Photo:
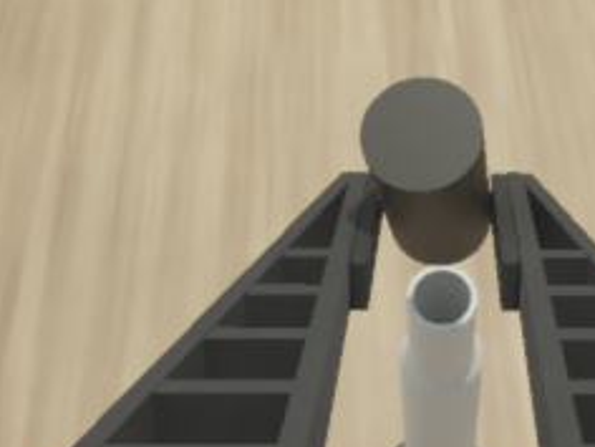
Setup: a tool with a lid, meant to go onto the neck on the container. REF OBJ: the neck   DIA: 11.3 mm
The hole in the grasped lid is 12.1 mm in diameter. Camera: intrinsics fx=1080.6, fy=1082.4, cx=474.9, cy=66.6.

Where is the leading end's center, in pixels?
(440, 217)

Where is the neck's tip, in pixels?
(442, 296)

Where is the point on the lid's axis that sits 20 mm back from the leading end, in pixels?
(428, 165)

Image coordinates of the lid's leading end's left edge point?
(389, 218)

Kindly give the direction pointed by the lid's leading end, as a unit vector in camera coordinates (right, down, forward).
[0.05, 0.45, 0.89]

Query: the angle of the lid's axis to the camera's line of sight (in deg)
20

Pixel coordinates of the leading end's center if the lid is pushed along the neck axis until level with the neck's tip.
(440, 276)

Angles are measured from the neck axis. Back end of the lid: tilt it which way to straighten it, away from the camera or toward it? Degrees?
Away from the camera, 11°

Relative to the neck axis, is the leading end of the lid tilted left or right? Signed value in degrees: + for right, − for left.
+4

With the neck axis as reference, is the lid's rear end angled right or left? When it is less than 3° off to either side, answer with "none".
Left

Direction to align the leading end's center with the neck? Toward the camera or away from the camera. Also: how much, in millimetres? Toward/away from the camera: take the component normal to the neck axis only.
3 mm toward

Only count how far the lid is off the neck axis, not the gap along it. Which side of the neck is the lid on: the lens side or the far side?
the far side

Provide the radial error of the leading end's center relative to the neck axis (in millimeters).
3
